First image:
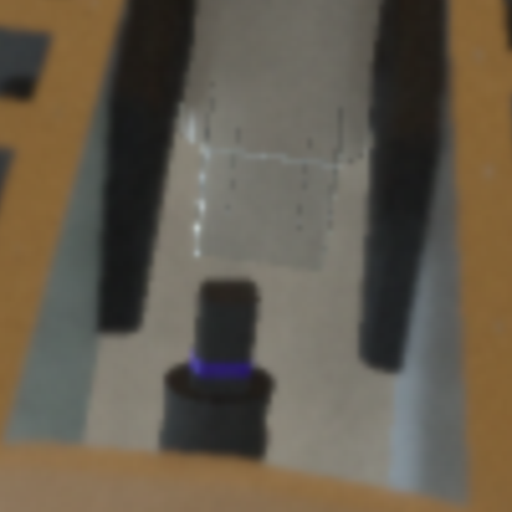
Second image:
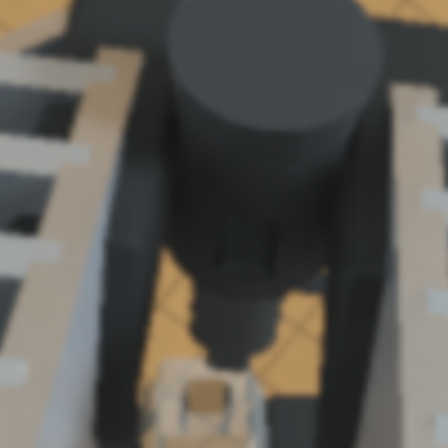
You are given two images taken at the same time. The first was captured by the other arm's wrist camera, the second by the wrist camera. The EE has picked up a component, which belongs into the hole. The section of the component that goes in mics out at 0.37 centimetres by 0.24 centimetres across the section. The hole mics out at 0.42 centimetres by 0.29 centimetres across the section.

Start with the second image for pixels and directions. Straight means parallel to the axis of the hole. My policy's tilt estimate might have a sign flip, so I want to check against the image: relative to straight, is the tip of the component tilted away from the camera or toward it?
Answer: The tip is tilted away from the camera.
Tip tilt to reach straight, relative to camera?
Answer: 2° toward the camera.
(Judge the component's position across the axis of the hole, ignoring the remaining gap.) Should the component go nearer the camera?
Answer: Yes
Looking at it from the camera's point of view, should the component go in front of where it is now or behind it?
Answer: front
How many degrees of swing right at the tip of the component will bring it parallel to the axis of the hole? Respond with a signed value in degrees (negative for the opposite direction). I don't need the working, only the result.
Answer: 0
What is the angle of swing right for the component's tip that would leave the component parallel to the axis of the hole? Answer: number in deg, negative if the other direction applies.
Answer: 0
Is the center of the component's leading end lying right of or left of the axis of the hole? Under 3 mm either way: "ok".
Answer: ok
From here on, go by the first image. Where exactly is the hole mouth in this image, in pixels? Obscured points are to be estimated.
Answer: (262, 227)
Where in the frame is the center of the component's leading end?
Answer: (229, 291)
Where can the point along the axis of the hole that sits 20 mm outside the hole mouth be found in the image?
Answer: (233, 483)
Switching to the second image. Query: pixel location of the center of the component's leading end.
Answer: (228, 357)
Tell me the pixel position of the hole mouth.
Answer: (207, 396)
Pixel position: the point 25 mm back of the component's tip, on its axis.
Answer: (244, 248)
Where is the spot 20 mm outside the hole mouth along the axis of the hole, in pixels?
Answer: (215, 309)
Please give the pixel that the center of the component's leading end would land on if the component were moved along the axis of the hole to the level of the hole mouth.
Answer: (225, 381)
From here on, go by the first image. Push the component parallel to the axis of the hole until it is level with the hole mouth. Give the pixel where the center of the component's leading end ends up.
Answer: (238, 211)
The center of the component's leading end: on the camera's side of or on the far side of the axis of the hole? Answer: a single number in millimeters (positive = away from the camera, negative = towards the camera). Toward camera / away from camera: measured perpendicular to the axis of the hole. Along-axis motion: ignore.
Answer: 1.1
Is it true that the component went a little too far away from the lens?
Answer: Yes
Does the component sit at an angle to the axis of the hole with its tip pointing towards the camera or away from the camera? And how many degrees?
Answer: 2 deg away
